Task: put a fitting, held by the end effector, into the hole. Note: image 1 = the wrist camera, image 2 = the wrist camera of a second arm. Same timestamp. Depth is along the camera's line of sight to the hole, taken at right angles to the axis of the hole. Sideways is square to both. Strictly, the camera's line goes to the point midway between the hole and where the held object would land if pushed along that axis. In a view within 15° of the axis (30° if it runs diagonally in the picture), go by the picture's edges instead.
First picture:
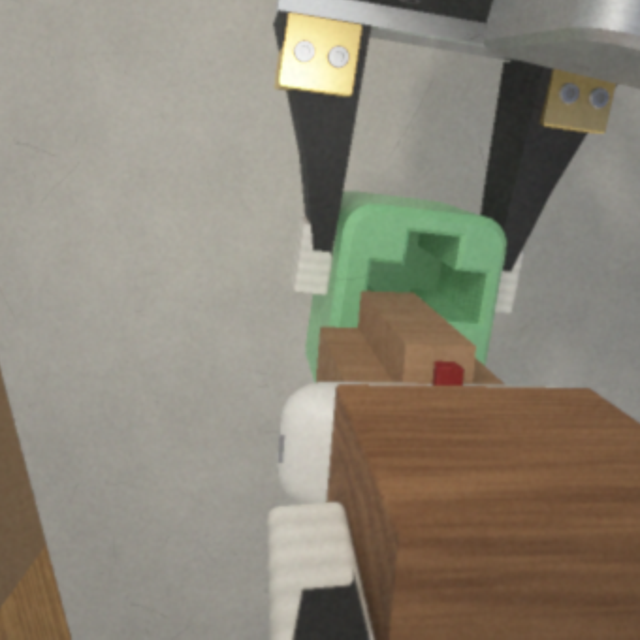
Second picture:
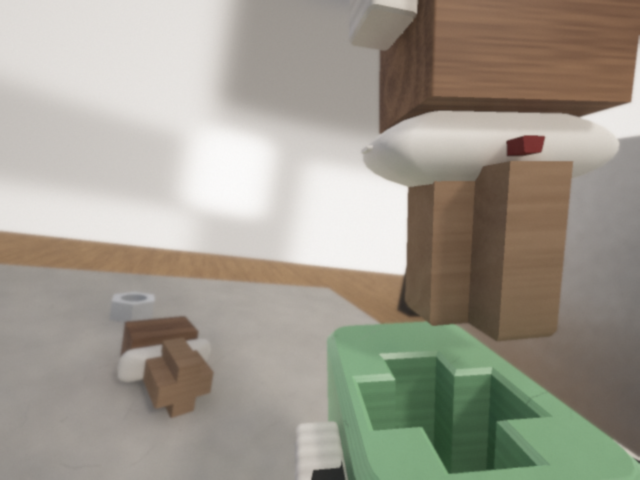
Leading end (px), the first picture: [380, 352]
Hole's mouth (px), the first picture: [427, 294]
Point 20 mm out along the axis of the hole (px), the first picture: [460, 323]
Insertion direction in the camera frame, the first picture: [-0.12, -0.11, 0.99]
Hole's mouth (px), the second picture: [440, 393]
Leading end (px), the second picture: [474, 311]
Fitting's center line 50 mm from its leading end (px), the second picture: [486, 85]
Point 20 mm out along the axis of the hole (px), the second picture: [443, 295]
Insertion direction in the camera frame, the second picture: [0.02, 0.99, 0.11]
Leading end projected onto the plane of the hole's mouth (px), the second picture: [472, 359]
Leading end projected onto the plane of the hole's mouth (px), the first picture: [367, 332]
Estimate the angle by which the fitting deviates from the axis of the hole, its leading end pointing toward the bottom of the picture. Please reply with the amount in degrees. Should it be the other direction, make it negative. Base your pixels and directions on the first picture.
1
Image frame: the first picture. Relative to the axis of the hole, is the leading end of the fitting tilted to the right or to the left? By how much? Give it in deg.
0°
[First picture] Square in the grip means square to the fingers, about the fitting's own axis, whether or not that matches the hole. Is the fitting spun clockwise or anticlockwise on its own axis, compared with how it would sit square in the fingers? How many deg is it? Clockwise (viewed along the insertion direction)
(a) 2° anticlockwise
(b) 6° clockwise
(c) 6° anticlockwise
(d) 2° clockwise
b
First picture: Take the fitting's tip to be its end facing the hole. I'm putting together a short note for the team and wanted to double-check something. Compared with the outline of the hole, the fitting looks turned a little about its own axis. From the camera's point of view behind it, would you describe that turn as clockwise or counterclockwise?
Counterclockwise
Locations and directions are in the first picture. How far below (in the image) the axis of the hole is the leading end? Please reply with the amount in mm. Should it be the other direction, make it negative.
9
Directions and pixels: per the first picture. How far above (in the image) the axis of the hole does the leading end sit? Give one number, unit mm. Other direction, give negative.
-9
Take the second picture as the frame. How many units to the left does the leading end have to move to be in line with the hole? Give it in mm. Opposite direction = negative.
6
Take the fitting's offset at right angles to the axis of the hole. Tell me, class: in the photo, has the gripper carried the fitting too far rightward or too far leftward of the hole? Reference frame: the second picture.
It has carried it too far rightward.
